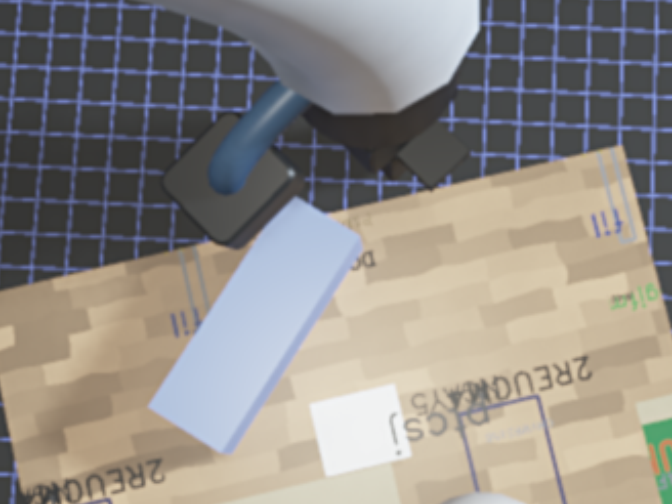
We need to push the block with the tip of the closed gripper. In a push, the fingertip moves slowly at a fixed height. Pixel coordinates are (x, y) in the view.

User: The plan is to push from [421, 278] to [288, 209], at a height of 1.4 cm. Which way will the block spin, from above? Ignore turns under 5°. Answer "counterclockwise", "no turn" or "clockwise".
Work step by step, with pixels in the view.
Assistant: In the view, it goes mostly left.
The center of mass is at [259, 325].
The push's line passes above the center of mass.
Pushing left, above the center of mass, turns it counterclockwise.
Answer: counterclockwise
